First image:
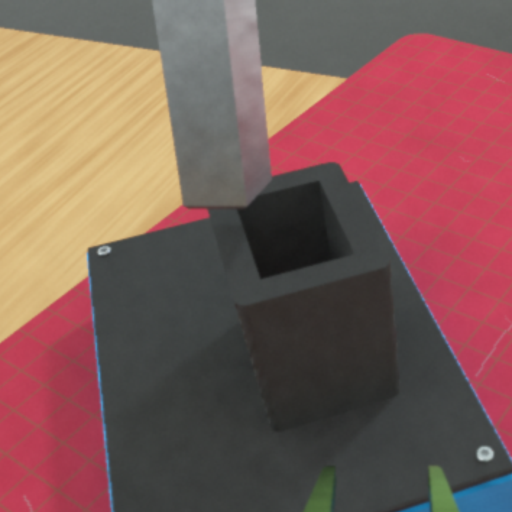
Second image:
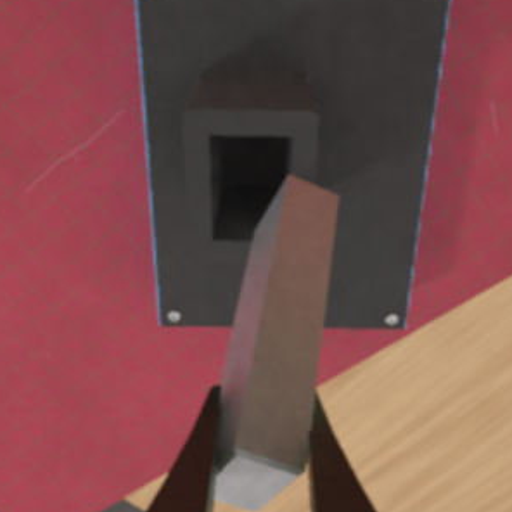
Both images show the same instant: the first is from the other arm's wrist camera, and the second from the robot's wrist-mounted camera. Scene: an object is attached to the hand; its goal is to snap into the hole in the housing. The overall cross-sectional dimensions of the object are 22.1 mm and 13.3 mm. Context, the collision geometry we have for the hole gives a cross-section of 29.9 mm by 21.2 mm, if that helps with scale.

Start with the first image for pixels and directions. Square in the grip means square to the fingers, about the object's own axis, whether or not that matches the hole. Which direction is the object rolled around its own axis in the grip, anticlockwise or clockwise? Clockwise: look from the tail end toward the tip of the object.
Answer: Clockwise

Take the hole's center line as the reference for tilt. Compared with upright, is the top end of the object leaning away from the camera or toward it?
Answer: away

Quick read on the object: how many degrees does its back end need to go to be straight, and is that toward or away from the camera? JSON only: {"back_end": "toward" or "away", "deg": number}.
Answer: {"back_end": "toward", "deg": 20}

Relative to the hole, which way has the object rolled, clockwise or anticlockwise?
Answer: Clockwise

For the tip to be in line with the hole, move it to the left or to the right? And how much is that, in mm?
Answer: 11.7 mm right
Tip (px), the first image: (230, 196)
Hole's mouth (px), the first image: (291, 226)
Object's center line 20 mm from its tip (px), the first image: (218, 100)
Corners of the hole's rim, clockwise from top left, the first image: (234, 201), (319, 180), (354, 254), (260, 279)
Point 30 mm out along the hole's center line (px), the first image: (268, 108)
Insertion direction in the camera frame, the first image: [0.06, 0.68, 0.73]
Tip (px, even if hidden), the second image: (295, 211)
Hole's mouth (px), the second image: (250, 190)
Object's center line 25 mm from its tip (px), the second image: (282, 286)
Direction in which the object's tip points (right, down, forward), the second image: [0.15, -0.74, 0.66]
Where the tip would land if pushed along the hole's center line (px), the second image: (294, 194)
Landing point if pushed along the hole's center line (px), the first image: (241, 236)

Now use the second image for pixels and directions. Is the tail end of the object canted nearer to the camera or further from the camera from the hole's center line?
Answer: Further

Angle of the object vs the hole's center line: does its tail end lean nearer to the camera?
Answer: No
